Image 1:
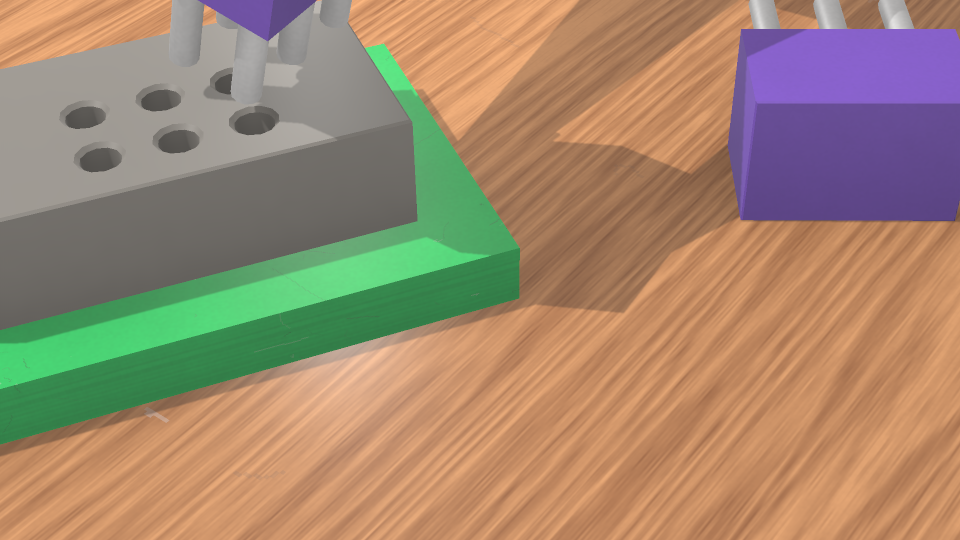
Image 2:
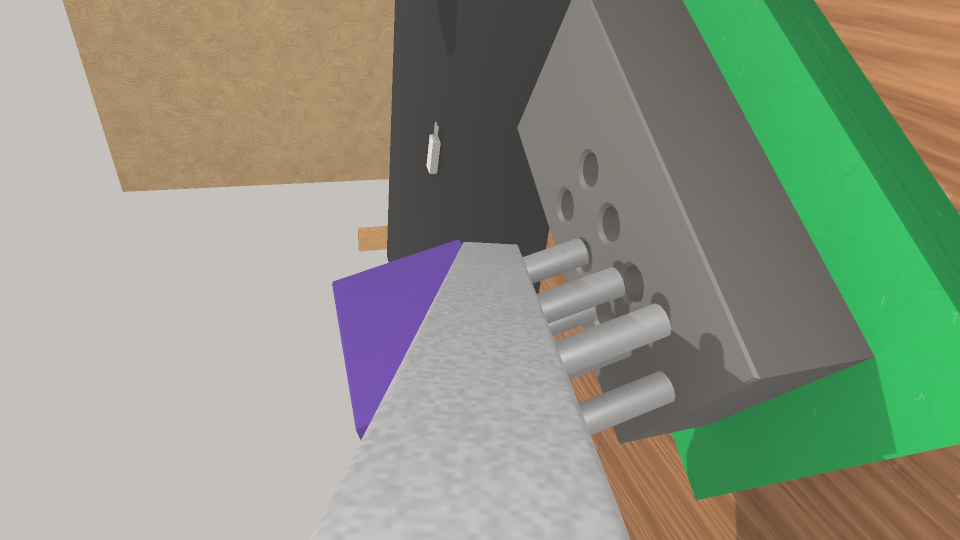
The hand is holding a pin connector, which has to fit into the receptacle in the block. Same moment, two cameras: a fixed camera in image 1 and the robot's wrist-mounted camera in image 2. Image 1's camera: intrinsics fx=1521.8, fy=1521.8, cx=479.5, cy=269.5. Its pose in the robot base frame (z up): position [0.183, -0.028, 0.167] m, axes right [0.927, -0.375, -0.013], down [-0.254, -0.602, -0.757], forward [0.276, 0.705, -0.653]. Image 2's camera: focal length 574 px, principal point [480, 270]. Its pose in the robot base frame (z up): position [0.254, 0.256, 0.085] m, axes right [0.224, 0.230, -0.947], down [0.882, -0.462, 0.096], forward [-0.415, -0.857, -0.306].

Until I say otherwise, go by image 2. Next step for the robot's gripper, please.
Swing the pin connector's back end 13 degrees toward the top of the picture and 9 degrees to the near side, pivoting on its leading end. Twist it 38 degrees clockwise, as seen from its back end. Shift the pin connector 13 mm toward the top of the picture and 15 mm to the far side. Then slide it straight in.
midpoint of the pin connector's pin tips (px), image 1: [260, 37]
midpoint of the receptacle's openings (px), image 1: [169, 117]
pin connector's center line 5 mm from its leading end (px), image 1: [263, 13]
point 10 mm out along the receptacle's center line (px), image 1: [159, 62]
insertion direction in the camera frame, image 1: [0.01, 0.76, 0.65]
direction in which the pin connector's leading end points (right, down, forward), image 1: [-0.20, 0.63, 0.75]
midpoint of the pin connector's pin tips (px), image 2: [620, 313]
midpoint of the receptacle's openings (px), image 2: [594, 241]
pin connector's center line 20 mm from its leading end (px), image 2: [504, 356]
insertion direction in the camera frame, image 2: [0.95, -0.10, 0.31]
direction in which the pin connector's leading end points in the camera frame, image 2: [0.93, -0.32, 0.16]
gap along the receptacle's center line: 5 mm
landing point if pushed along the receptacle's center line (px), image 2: [649, 309]
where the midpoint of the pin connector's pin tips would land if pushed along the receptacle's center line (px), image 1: [264, 64]

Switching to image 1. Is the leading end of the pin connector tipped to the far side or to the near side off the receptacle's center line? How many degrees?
12 degrees to the far side

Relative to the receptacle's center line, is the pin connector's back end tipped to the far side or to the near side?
near side
